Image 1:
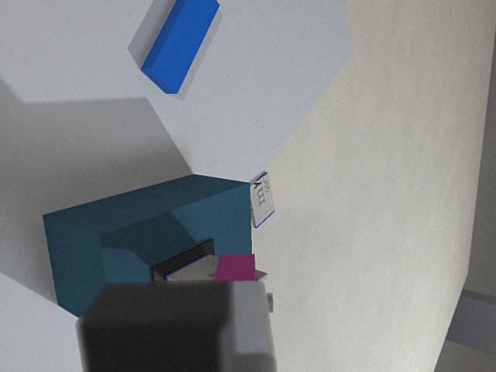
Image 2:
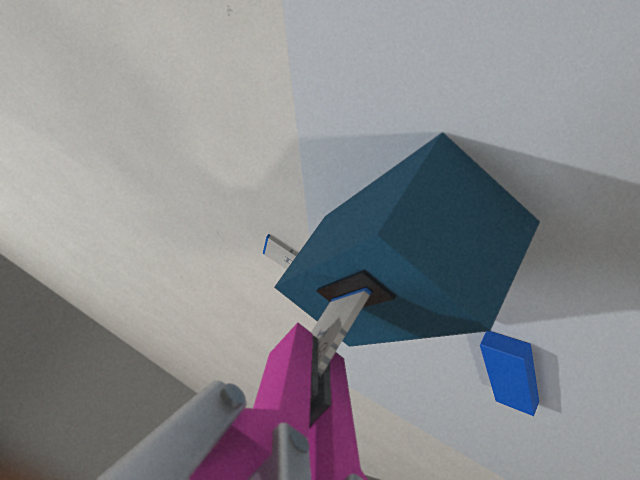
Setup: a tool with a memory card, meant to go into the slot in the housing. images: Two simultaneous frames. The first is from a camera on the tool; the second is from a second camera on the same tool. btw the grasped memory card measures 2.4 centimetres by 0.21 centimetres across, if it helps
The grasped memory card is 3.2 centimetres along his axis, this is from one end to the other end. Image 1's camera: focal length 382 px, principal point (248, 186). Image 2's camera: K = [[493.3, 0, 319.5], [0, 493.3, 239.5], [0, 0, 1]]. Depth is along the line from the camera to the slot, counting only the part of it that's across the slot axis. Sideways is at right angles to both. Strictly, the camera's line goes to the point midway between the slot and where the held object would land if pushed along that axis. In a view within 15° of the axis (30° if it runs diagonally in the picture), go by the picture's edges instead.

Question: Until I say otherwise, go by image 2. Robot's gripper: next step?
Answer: It's lined up and straight, so push it straight in.
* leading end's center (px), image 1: (187, 266)
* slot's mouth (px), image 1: (187, 266)
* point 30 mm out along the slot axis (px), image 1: (244, 286)
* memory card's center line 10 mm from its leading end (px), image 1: (205, 272)
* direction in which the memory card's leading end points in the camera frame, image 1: [-0.80, -0.13, 0.59]
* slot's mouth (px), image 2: (351, 294)
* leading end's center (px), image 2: (350, 295)
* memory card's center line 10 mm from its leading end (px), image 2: (334, 321)
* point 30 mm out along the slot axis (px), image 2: (299, 377)
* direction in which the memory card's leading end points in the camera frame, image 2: [0.52, -0.74, 0.43]
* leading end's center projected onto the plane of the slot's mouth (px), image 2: (351, 294)
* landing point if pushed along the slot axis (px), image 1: (187, 266)
